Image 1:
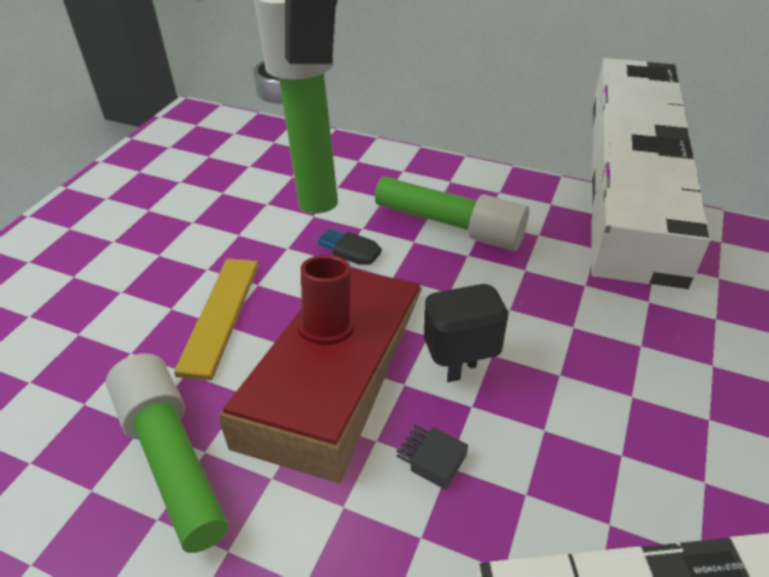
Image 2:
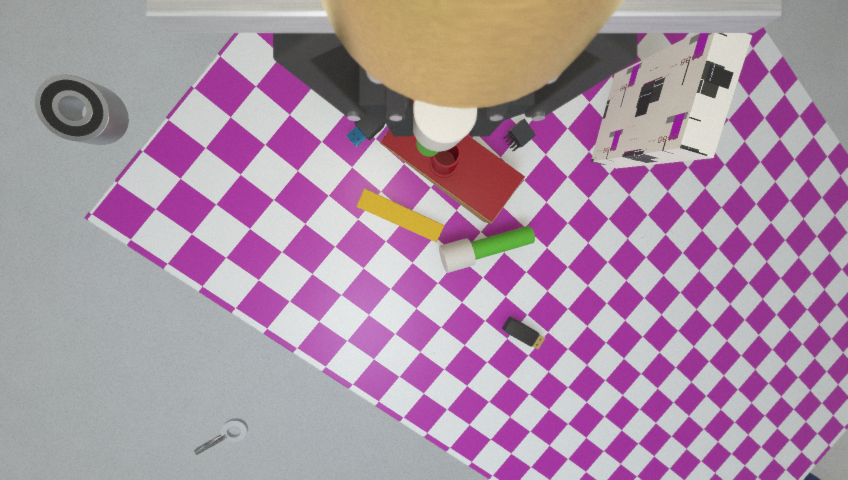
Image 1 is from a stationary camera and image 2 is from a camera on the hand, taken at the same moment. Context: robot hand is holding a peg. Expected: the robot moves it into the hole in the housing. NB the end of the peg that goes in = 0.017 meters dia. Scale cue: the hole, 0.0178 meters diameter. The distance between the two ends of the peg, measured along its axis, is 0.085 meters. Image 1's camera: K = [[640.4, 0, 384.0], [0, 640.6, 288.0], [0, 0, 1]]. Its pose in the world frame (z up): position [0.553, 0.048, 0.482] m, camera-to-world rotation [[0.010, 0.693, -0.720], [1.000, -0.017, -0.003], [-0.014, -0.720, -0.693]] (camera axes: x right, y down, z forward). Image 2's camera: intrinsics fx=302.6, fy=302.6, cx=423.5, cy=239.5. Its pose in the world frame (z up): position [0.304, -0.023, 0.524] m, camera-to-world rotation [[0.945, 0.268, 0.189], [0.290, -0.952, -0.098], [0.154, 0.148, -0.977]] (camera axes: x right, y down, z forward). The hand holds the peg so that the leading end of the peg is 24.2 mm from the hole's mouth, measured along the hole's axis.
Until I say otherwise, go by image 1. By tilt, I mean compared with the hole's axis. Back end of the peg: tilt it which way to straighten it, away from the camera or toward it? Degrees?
Away from the camera, 5.4°
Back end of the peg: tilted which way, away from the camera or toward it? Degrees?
Toward the camera, 5.4°
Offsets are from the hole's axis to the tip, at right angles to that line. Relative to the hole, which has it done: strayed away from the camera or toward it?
away
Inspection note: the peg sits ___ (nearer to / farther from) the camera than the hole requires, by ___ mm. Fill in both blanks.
Farther from, 13 mm
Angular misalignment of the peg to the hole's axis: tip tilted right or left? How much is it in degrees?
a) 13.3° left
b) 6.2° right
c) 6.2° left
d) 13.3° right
b
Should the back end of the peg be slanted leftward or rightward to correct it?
It should be slanted rightward.
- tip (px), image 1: x=318, y=203
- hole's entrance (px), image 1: x=325, y=266
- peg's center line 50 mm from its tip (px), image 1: x=303, y=90
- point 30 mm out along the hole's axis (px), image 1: x=325, y=204
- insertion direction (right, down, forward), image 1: [-0.05, 0.84, 0.54]
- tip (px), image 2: x=429, y=143
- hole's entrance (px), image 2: x=446, y=152
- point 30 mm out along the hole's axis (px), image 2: x=449, y=140
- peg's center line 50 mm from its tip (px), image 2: x=436, y=127
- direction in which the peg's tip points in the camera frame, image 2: [-0.06, -0.16, 0.99]
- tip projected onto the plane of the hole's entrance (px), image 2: x=428, y=152
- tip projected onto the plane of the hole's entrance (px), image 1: x=319, y=252
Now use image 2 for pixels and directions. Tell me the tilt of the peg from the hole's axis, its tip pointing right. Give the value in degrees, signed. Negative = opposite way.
-3.9
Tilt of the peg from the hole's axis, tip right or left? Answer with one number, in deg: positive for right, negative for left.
-3.9
